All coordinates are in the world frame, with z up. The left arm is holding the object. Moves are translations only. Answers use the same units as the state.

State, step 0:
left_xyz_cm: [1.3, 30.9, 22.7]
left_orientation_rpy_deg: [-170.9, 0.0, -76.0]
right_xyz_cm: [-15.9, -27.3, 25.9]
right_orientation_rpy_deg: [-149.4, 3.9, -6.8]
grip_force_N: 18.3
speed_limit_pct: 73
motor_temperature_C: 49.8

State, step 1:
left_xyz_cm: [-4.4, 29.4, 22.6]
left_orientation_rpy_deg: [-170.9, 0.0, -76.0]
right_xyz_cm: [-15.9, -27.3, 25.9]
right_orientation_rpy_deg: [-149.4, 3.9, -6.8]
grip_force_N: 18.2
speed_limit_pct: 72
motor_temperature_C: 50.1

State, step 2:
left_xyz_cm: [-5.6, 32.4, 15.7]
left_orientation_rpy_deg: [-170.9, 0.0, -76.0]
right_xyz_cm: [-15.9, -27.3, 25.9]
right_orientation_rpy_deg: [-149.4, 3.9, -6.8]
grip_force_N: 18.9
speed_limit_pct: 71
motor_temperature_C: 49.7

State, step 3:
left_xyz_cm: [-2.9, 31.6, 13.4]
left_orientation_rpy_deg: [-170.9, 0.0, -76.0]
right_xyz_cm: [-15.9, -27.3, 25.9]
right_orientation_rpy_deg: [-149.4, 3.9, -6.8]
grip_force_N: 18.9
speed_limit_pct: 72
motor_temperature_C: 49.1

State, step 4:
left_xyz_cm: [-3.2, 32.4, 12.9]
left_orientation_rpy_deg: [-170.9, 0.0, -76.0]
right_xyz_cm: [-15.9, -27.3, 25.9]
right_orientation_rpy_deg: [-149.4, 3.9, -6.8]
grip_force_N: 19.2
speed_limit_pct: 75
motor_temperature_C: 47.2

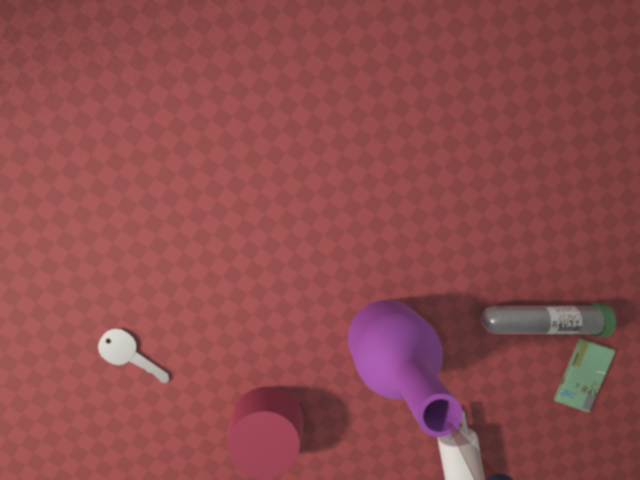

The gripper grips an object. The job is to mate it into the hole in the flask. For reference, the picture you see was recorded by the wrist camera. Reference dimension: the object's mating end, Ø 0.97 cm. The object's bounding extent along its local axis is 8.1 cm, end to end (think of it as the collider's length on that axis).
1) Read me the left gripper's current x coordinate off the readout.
-3.2 cm
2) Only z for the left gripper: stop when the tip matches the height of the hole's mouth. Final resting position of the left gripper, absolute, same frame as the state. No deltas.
[-3.2, 32.4, 12.0]
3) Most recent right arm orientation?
[-149.4, 3.9, -6.8]
